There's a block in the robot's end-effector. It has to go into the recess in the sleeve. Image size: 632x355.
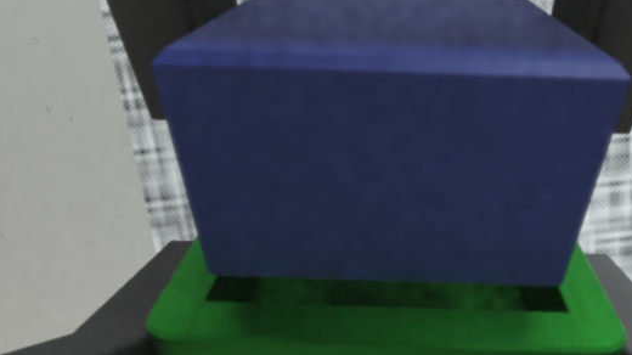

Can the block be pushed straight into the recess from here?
Yes. It's lined up and straight, so slide it straight in.
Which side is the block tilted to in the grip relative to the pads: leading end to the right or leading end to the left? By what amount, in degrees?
0°
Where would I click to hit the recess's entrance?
(389, 213)
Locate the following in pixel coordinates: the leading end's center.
(388, 200)
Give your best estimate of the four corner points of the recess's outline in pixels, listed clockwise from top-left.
(278, 152), (505, 159), (570, 313), (204, 301)
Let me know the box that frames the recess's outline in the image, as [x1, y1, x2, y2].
[204, 152, 570, 313]
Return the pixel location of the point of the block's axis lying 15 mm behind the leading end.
(391, 77)
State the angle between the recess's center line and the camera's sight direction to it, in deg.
60
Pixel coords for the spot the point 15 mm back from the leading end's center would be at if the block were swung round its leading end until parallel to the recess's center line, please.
(391, 77)
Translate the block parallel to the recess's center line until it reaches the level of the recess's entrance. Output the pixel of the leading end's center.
(387, 214)
